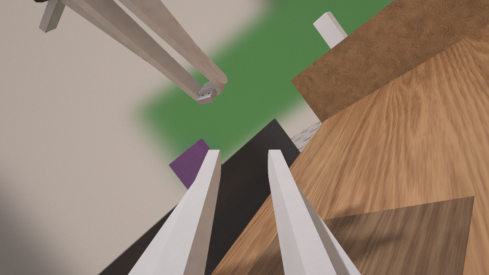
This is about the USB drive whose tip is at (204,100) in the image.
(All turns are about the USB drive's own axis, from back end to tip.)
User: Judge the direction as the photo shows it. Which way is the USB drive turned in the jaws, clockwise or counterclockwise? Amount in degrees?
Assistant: clockwise, 23°

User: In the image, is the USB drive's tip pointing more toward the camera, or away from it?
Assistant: toward
